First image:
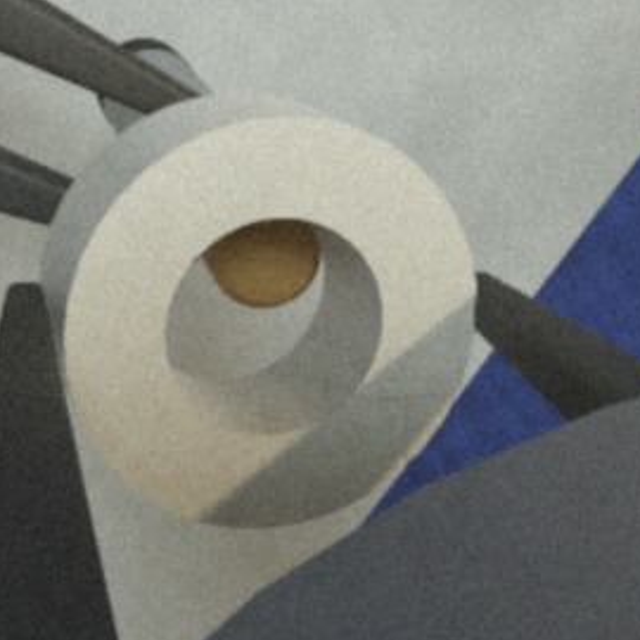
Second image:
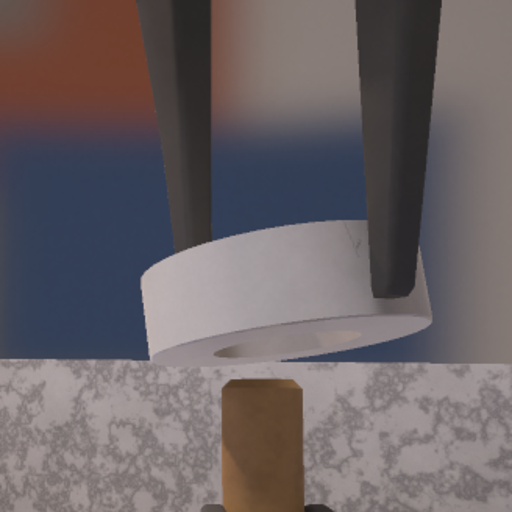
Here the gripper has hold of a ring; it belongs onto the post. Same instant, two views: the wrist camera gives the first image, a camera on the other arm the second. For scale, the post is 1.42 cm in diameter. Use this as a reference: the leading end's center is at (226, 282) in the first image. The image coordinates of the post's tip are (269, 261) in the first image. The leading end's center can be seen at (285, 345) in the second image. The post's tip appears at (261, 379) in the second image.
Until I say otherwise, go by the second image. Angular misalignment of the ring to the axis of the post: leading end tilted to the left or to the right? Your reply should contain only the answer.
Right
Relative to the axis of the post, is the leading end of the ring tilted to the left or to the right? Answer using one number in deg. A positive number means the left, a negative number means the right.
-7
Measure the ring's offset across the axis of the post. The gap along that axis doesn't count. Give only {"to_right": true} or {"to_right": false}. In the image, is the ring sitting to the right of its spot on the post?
{"to_right": true}
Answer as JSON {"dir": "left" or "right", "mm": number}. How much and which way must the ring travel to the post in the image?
{"dir": "left", "mm": 4.2}
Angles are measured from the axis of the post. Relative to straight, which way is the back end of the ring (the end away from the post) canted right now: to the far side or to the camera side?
Far side
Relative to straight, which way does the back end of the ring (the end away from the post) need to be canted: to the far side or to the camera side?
Camera side
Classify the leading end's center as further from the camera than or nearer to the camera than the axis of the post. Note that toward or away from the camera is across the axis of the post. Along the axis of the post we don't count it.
Nearer
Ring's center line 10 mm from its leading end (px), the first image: (259, 313)
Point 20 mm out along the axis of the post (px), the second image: (260, 269)
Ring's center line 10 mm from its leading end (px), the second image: (276, 288)
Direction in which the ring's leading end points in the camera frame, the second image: [0.11, 0.98, -0.16]
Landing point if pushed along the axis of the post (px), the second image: (285, 378)
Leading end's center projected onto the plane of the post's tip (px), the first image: (215, 263)
